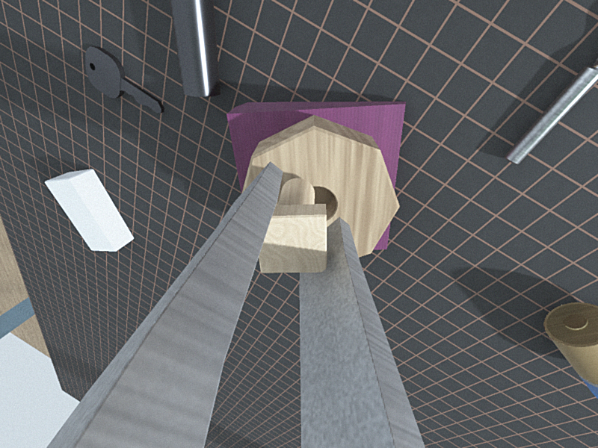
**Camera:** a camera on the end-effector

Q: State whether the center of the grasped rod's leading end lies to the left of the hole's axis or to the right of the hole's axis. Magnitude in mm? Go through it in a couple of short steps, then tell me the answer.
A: Leading end at (298, 192), hole at (316, 205)
Gap along the axis ≈ 1.9 mm
Pushed straight in, it lands at (298, 190)
Its miss has a component of 18.7 px left
Scale that way ≈ 2.32 px/mm
Offset = 18.7 / 2.32 = 8.1 mm
Final answer: 8.1 mm left
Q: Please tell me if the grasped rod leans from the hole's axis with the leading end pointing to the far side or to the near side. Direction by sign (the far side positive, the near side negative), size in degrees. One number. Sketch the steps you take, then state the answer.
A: If it were straight, the grasped rod would be seen about 26° from end-on
It's seen about 26° from end-on
Its back end leans 26 - 26 = 0°
Final answer: 0
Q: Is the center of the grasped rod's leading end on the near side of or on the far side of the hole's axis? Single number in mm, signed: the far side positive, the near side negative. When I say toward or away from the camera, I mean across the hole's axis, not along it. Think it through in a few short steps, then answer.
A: Leading end at (298, 192), hole at (316, 205)
Gap along the axis ≈ 1.9 mm
Pushed straight in, it lands at (298, 190)
Its miss has a component of 14.3 px to the near side
Scale that way ≈ 2.07 px/mm
Offset = 14.3 / 2.07 = 6.9 mm
Final answer: -6.9
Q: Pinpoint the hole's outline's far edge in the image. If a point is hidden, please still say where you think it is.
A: (315, 222)
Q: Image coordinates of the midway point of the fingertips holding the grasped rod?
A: (292, 214)
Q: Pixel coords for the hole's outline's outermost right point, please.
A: (336, 206)
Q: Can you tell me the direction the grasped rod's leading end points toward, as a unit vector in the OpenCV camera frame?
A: [0.05, -0.53, 0.85]
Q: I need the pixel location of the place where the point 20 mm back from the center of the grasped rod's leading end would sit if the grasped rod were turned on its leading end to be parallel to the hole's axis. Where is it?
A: (295, 216)
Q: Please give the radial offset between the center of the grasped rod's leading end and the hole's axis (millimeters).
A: 10.6
